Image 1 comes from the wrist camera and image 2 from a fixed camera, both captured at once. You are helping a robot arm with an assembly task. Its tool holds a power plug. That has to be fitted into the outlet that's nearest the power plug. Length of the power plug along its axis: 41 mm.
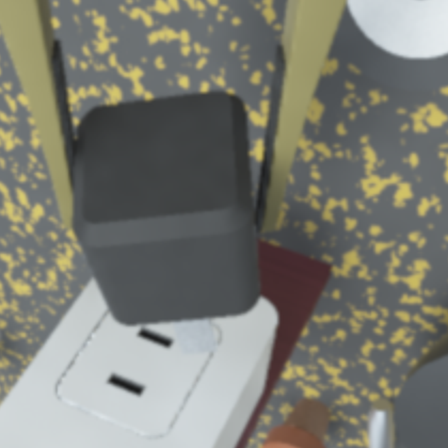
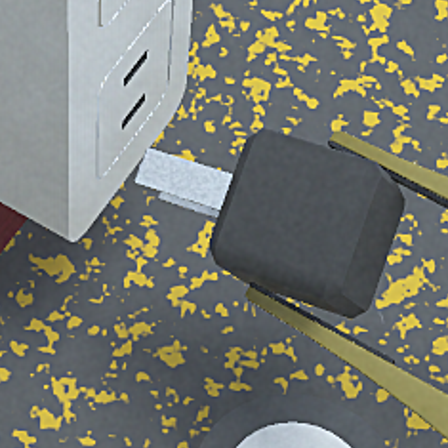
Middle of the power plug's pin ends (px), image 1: (198, 320)
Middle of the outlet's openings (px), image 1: (141, 360)
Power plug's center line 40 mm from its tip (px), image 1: (159, 160)
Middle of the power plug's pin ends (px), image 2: (153, 173)
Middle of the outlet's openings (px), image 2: (134, 90)
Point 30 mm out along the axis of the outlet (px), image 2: (285, 169)
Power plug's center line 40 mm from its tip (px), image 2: (369, 243)
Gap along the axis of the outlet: 9.5 mm
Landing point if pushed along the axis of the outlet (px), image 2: (106, 148)
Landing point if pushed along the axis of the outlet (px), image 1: (196, 351)
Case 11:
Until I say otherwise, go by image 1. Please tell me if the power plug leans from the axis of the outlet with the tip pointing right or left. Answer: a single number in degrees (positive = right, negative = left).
9
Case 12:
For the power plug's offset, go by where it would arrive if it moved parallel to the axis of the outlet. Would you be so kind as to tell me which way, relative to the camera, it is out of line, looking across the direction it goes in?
Away from the camera
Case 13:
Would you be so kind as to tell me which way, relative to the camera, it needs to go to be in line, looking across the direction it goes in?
Toward the camera
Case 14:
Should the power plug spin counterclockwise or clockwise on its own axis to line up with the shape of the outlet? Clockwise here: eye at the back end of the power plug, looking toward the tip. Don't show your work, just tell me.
Clockwise
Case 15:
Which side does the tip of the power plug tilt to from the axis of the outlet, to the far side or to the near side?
Far side
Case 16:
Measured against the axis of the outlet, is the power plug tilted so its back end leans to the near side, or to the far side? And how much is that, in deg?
Near side, 7 deg
